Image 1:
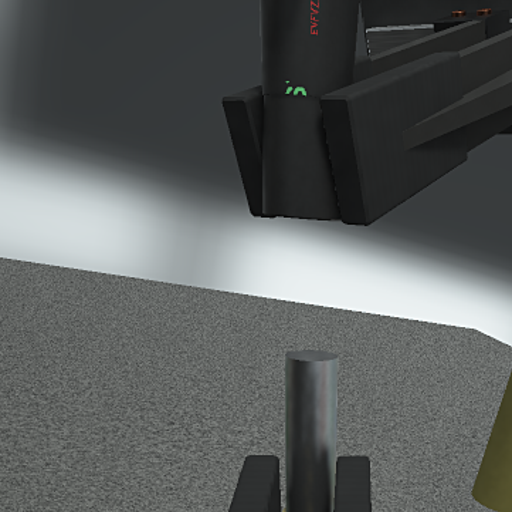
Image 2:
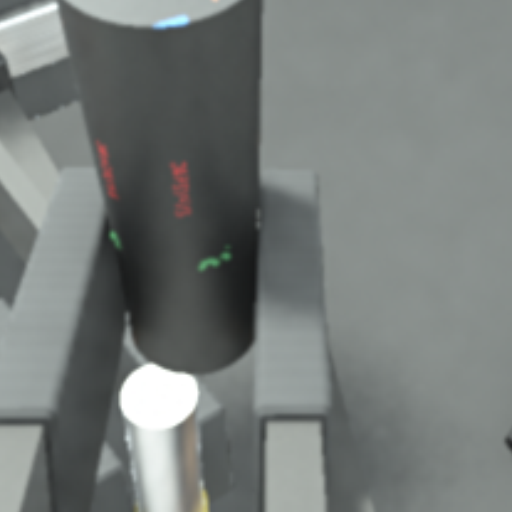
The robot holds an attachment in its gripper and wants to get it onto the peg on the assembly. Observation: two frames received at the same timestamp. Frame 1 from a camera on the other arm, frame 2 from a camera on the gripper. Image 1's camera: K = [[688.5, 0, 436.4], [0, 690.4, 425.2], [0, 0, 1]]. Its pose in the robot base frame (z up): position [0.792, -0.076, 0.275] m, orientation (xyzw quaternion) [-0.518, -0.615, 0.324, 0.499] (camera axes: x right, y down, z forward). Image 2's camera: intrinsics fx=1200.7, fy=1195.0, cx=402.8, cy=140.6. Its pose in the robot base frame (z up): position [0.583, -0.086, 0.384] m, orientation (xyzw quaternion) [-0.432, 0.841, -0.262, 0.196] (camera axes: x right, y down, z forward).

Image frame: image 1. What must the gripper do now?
Move the attachment 1.5 mm right and 7.8 mm to the near side. Then slide it straight on.
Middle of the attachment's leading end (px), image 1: (304, 217)
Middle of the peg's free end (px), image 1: (311, 355)
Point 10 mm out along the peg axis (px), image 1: (312, 300)
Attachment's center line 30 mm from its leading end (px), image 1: (309, 32)
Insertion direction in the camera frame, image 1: [-0.06, 0.95, 0.30]
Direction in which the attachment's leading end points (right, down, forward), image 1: [-0.09, 0.95, 0.31]
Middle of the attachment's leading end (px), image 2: (196, 322)
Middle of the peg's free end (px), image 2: (159, 395)
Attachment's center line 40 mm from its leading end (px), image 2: (169, 66)
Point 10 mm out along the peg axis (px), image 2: (154, 352)
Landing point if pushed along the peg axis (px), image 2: (203, 430)
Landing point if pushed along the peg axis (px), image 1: (303, 346)
